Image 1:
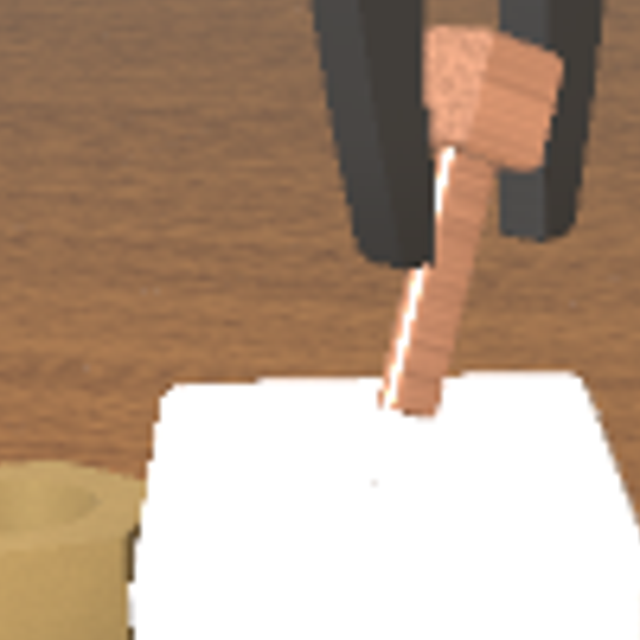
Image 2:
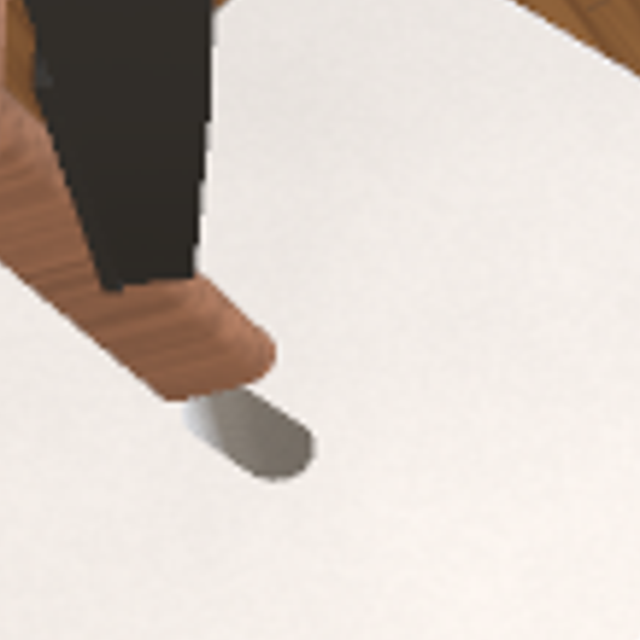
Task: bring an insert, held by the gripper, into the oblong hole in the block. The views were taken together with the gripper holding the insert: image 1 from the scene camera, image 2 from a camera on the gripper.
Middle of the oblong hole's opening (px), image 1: (407, 484)
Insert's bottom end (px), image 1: (406, 414)
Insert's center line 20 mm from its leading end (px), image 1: (446, 243)
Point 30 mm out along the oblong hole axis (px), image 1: (401, 226)
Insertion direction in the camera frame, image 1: [0.03, 0.97, 0.23]
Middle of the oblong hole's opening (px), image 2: (248, 430)
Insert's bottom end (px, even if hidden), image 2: (219, 371)
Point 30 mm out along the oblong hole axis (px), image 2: (166, 141)
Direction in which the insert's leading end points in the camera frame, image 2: [0.32, 0.37, 0.87]
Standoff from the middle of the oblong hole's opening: 8.0 mm
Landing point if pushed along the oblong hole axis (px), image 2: (239, 439)
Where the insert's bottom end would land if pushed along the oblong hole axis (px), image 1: (407, 482)
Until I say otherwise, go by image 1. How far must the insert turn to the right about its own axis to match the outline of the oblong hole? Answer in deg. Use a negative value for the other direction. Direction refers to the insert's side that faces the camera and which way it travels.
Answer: -39
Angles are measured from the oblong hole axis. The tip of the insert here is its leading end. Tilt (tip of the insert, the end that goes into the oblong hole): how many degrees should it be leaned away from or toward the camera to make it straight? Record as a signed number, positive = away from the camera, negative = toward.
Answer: 16°
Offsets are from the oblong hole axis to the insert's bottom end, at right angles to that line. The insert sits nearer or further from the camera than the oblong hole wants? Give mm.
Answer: Further, 0.8 mm.
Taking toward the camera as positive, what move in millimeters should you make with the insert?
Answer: 0.8 mm
